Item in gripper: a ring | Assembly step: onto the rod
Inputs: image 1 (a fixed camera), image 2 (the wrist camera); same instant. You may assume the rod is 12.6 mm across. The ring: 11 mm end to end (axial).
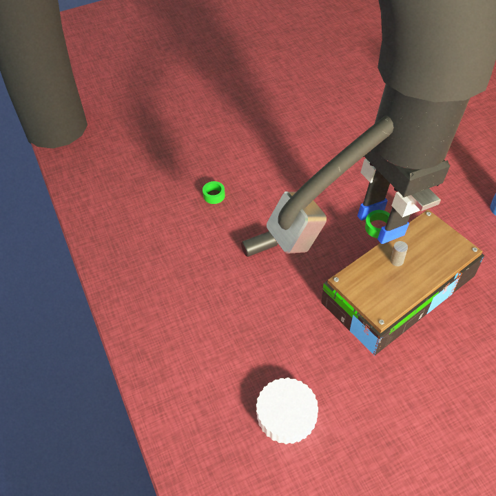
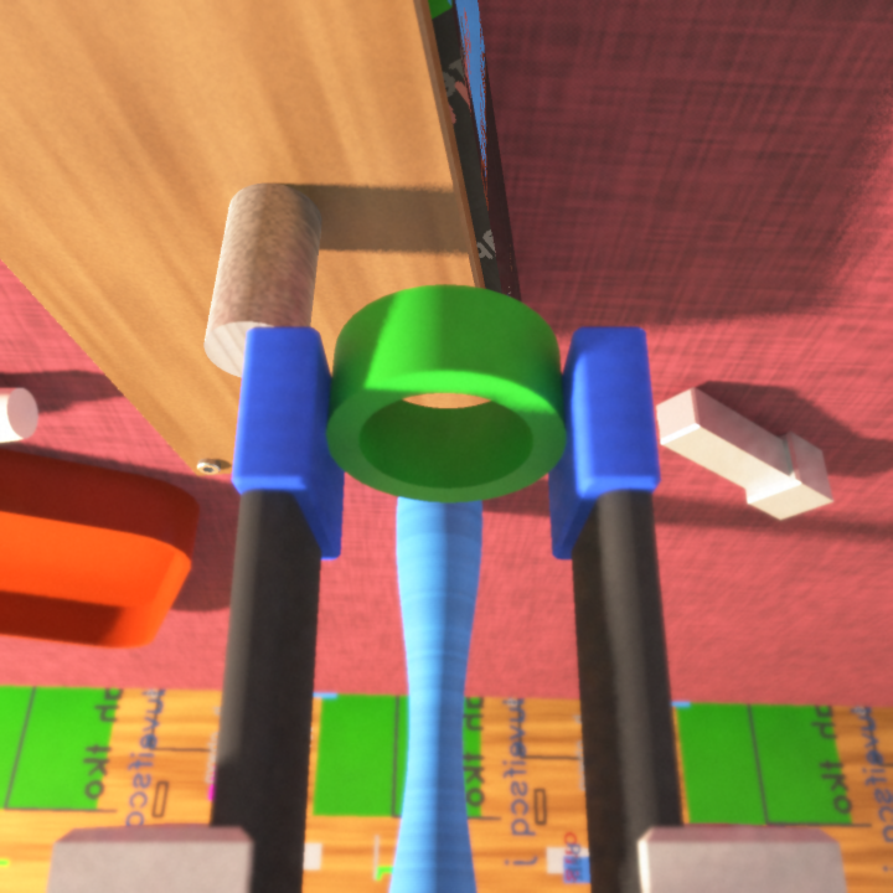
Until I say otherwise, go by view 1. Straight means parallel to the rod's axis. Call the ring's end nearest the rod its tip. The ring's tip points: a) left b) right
b
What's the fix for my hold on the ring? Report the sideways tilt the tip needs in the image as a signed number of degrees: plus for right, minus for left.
-2°
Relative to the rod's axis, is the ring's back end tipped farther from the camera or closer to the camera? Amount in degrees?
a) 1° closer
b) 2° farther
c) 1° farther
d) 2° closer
d
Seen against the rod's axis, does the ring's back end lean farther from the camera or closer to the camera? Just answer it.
Closer
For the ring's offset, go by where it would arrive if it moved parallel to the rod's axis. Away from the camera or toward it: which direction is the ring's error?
Away from the camera.
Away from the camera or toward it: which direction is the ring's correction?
Toward the camera.
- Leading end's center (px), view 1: (378, 227)
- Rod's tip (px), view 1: (400, 246)
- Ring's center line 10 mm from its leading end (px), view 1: (379, 221)
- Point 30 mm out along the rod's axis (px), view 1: (406, 226)
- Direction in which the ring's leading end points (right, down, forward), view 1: [0.09, 0.58, 0.81]
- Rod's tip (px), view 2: (255, 352)
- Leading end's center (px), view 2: (447, 360)
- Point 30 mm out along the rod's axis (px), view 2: (222, 580)
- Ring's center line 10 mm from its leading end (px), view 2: (446, 435)
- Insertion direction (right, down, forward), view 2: [0.01, -0.87, 0.49]
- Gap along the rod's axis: 7.3 mm
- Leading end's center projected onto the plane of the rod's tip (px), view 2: (447, 309)
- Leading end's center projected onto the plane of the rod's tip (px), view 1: (377, 232)
